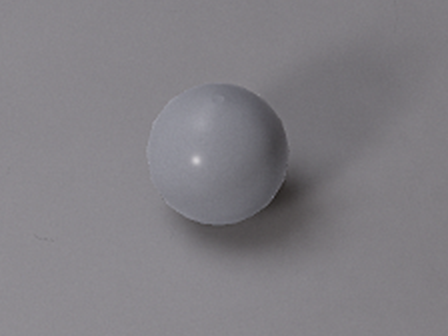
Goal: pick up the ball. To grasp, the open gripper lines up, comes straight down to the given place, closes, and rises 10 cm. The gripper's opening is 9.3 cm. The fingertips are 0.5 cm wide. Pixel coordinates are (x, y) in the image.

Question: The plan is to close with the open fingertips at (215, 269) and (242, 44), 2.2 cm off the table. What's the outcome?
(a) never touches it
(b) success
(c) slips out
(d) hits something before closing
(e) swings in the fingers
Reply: b
